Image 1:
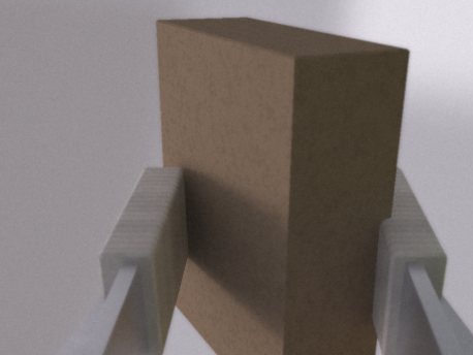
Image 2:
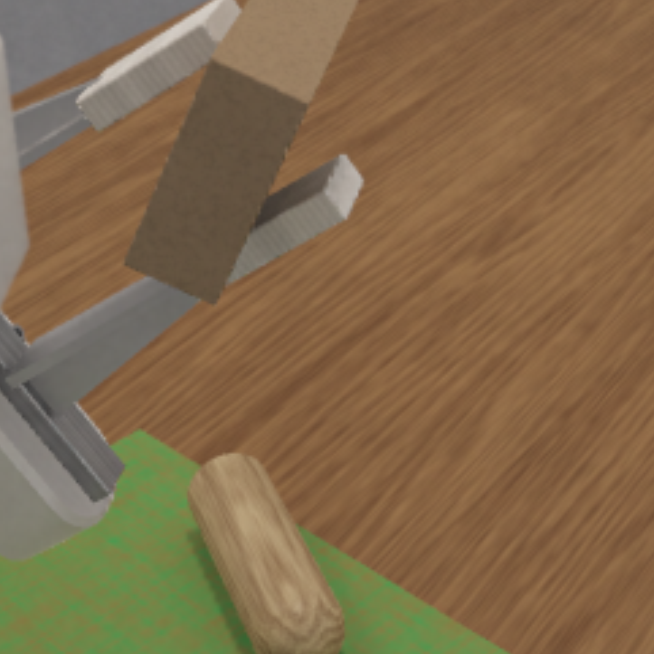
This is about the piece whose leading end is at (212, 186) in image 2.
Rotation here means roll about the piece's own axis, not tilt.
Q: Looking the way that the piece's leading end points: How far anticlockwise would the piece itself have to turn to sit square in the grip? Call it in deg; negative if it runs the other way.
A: +31
